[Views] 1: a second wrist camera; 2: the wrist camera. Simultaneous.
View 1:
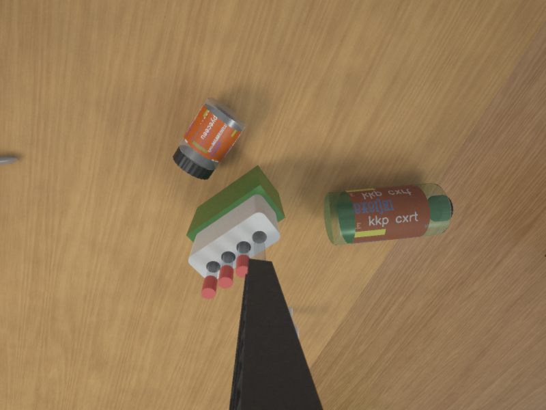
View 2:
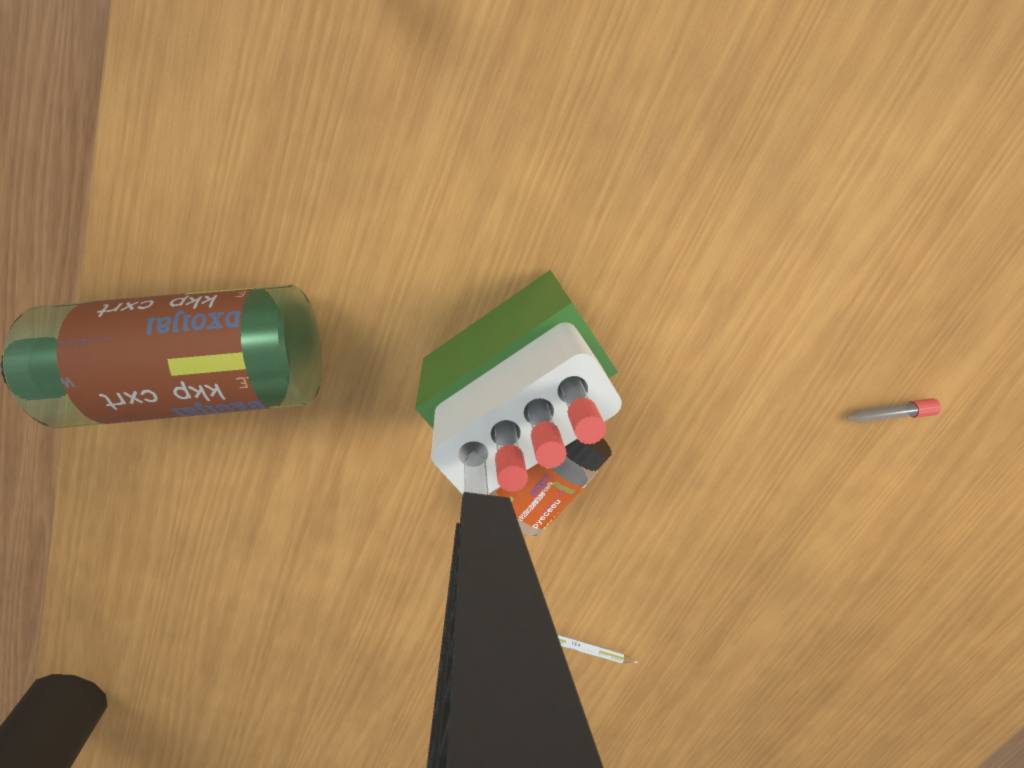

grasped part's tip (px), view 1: [259, 240]
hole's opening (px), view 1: [259, 237]
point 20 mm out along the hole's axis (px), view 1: [260, 251]
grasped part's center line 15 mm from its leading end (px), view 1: [259, 250]
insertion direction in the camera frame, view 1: [-0.08, -0.42, 0.91]
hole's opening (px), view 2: [473, 454]
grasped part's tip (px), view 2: [474, 453]
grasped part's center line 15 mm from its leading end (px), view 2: [475, 474]
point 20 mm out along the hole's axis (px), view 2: [474, 482]
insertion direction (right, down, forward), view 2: [-0.09, -0.42, 0.90]
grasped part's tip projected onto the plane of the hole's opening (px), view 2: [474, 450]
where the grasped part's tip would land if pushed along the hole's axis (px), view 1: [258, 238]
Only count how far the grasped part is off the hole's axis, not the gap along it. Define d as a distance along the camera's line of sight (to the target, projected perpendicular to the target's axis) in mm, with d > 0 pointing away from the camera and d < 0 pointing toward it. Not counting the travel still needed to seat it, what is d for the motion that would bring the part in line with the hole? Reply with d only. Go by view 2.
1.5
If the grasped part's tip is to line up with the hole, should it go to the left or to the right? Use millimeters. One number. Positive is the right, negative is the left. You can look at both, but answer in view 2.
-0.4
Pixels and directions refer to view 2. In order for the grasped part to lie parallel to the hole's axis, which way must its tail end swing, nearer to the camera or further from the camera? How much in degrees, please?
0.1 degrees nearer
